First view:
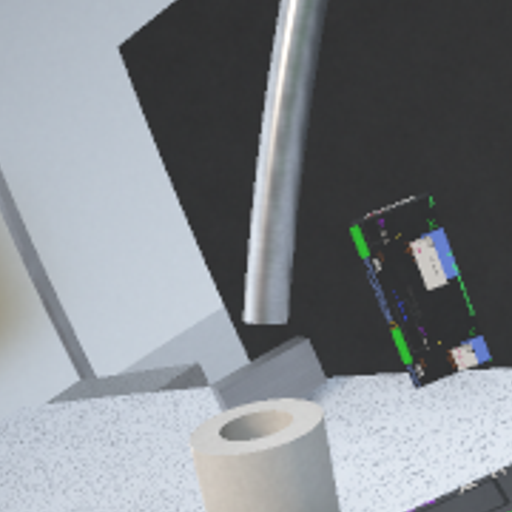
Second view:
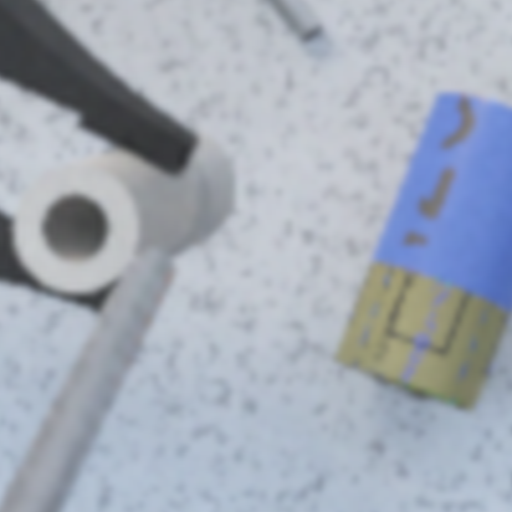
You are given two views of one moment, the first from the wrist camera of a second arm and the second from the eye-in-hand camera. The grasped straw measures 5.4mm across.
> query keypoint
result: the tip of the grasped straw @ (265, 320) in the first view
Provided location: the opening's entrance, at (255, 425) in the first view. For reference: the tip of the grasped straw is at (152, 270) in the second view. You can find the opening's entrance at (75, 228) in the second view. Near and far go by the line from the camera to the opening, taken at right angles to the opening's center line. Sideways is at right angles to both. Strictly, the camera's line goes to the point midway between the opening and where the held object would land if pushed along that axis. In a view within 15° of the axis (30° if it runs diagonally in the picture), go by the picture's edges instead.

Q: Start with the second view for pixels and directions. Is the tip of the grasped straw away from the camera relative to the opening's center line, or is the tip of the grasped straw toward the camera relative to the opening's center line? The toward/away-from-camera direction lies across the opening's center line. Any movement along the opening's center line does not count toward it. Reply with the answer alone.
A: Toward

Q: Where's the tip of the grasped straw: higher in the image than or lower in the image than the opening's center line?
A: Lower

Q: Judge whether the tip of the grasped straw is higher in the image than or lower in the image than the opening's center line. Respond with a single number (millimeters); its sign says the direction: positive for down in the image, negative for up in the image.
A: 8.4

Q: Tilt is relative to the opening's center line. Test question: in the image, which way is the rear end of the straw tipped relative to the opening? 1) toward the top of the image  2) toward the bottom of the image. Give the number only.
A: 2

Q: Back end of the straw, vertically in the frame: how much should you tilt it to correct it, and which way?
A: 13.0°, up

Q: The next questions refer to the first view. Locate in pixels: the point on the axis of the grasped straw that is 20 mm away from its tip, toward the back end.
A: (281, 153)

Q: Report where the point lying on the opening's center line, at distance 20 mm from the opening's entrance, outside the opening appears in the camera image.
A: (226, 248)

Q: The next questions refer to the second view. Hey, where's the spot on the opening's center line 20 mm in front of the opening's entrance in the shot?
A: (20, 251)

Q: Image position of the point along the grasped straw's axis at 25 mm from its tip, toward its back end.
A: (104, 360)

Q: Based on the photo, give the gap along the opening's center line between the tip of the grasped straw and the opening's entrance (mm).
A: 8.5

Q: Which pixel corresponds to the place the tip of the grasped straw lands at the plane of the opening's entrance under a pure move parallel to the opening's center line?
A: (170, 259)

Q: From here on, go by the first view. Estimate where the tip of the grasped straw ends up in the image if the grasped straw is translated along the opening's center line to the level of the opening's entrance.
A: (276, 386)

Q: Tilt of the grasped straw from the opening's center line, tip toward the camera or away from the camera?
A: Toward

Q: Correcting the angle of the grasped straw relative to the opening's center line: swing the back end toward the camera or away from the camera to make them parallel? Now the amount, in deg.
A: 3.8° toward
